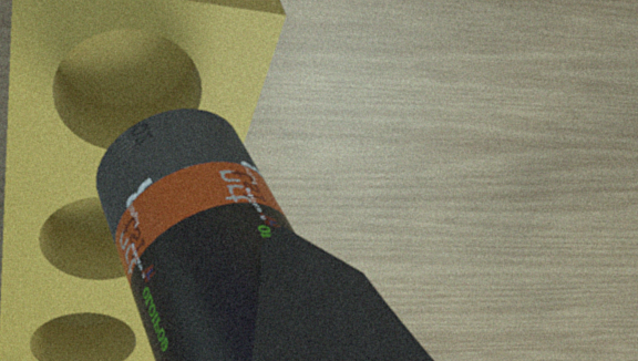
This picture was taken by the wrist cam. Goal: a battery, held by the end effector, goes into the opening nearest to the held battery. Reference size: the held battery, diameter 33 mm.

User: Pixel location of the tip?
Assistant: [169, 167]
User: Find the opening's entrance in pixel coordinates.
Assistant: [128, 94]
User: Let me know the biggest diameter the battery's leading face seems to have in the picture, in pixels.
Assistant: 151
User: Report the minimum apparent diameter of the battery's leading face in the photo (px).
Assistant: 103
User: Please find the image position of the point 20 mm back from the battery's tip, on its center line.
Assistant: [200, 234]
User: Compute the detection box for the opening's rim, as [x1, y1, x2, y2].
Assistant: [52, 29, 201, 151]
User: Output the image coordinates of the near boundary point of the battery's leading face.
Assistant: [166, 109]
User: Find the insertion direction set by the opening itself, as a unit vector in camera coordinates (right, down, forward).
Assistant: [-0.12, -0.68, 0.72]
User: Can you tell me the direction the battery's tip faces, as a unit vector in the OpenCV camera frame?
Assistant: [-0.34, -0.68, 0.65]
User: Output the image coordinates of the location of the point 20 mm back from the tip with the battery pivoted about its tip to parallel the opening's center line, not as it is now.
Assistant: [178, 235]
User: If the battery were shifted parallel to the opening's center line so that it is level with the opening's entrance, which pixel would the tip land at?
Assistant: [162, 108]
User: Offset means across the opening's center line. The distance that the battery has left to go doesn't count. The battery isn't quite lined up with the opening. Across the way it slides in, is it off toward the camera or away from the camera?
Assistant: away
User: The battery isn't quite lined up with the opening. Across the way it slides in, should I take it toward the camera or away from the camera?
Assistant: toward
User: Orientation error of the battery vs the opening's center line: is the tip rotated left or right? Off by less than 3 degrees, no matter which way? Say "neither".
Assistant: Left
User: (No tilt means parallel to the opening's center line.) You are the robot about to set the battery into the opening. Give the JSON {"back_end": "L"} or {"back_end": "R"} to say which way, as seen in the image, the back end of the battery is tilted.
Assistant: {"back_end": "R"}
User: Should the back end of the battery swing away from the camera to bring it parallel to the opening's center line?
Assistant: No
